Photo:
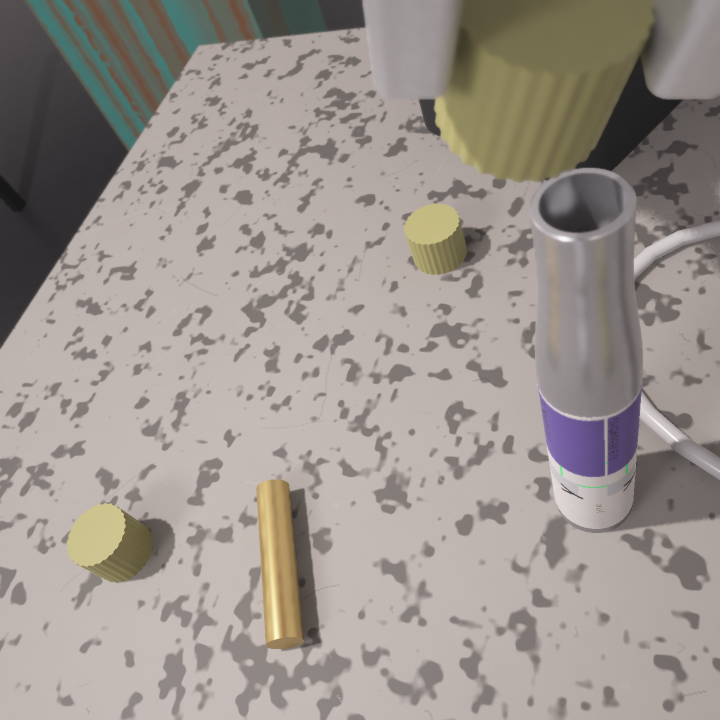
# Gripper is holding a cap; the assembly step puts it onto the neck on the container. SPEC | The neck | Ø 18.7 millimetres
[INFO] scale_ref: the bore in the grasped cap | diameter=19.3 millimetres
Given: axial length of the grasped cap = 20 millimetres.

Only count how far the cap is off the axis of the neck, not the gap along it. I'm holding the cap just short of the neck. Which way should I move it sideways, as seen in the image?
Right.
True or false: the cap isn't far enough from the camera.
True
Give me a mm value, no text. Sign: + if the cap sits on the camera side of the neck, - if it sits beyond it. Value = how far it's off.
9
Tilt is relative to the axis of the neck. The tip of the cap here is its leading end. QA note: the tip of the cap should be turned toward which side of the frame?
Right
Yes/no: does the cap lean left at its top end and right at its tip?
no
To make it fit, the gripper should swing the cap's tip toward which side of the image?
Right
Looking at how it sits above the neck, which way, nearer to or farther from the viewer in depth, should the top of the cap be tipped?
Away from the viewer
